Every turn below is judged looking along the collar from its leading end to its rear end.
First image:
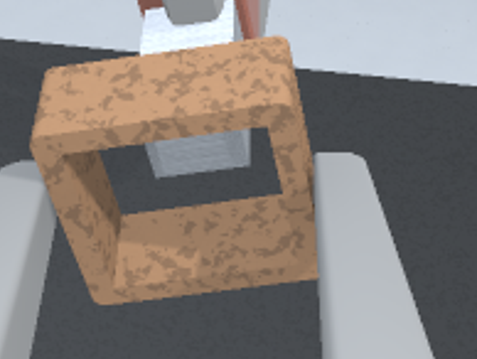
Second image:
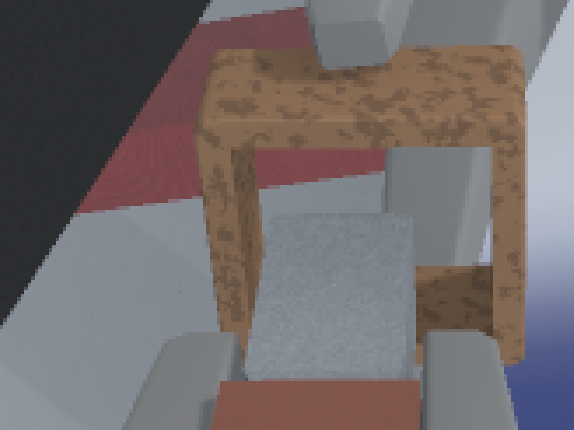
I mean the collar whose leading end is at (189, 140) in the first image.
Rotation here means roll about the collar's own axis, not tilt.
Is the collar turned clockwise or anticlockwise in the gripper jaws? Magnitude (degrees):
8° clockwise
